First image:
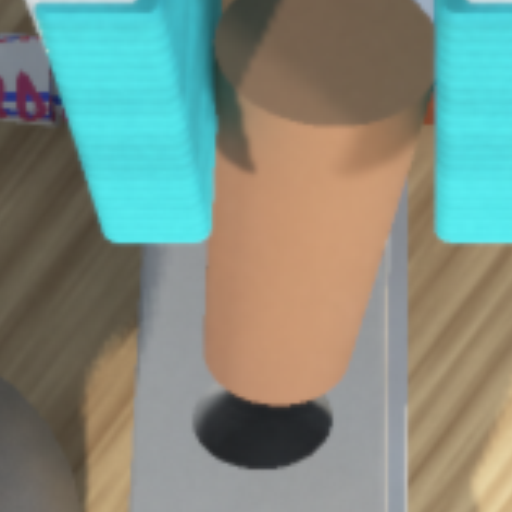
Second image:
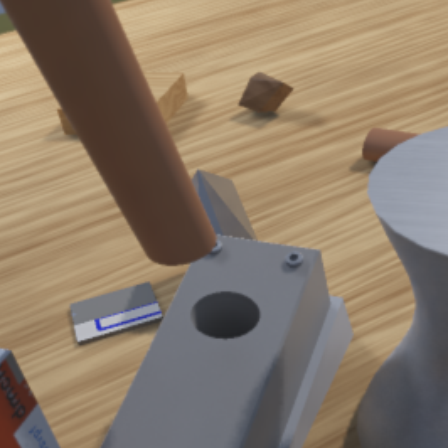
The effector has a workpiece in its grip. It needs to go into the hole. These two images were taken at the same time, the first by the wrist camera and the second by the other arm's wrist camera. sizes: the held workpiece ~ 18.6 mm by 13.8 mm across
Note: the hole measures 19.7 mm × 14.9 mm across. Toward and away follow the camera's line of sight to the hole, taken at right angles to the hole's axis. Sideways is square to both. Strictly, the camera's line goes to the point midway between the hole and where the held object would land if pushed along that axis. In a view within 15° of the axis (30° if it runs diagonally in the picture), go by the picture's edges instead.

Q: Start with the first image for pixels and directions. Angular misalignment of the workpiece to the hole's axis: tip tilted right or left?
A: left
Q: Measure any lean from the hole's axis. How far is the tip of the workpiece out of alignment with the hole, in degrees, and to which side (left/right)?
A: 5.4 degrees, left
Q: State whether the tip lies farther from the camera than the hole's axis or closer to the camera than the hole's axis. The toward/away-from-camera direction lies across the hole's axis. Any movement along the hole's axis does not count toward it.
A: closer
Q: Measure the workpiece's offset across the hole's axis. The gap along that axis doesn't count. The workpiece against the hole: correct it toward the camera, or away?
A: away
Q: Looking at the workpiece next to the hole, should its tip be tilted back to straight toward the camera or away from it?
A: Its tip should be tilted back toward the camera.
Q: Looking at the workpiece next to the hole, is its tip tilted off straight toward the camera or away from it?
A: Its tip is tilted off away from the camera.
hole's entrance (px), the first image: (262, 418)
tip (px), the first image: (277, 351)
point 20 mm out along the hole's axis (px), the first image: (250, 369)
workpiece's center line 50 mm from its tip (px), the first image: (299, 220)
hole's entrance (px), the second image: (224, 314)
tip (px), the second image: (180, 244)
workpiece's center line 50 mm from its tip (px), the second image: (70, 30)
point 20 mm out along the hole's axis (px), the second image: (203, 267)
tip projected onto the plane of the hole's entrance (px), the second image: (212, 311)
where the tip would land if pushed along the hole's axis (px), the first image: (290, 420)
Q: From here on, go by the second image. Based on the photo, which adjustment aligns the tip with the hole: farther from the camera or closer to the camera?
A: closer
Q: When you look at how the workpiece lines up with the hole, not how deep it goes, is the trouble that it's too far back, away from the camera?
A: Yes
